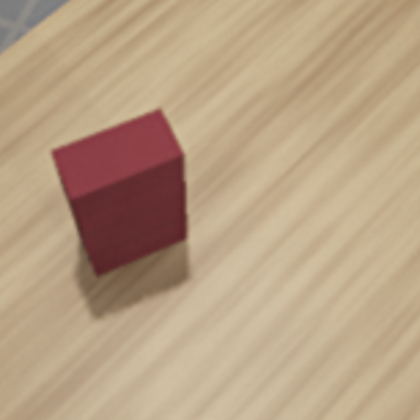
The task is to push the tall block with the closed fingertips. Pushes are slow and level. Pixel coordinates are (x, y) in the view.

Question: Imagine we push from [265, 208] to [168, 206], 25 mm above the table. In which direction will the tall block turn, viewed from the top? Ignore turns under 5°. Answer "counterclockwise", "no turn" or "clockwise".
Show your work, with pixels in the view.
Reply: In the view, it goes mostly left.
The center of mass is at [126, 199]. Projected to the push's height, it's at [127, 206].
The push's line passes through the center of mass.
Pushing left, through the center of mass, slides it with almost no turn.
Answer: no turn
